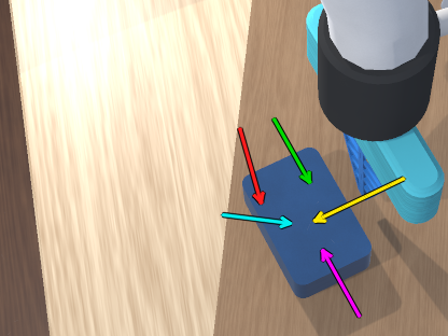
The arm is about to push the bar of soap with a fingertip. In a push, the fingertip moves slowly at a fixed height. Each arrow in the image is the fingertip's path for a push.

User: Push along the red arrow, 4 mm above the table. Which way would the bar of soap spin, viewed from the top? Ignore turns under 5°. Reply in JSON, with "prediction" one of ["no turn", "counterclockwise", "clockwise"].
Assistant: {"prediction": "counterclockwise"}
